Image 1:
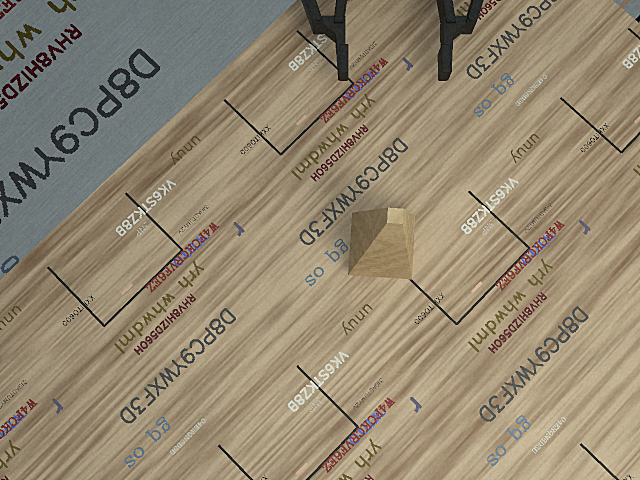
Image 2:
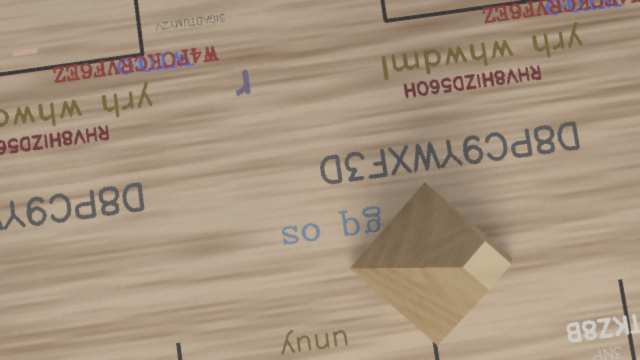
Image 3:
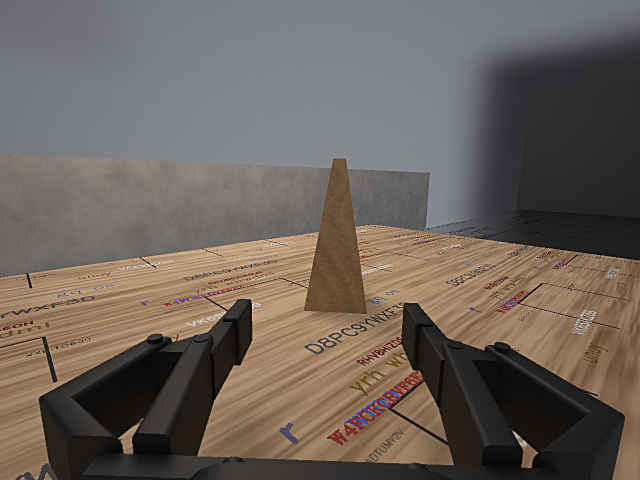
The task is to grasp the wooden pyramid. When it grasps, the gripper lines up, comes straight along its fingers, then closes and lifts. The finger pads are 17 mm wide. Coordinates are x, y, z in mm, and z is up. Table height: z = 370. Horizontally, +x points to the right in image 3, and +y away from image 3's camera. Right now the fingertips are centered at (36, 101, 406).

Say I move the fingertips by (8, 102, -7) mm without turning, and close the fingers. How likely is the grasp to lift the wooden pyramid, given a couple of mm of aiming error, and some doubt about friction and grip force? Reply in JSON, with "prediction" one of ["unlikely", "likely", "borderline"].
{"prediction": "borderline"}

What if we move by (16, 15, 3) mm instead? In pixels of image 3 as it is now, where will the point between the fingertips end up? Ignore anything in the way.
(359, 302)

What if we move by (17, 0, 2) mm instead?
(365, 317)

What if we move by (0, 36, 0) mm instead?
(325, 293)

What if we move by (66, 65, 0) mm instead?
(427, 279)
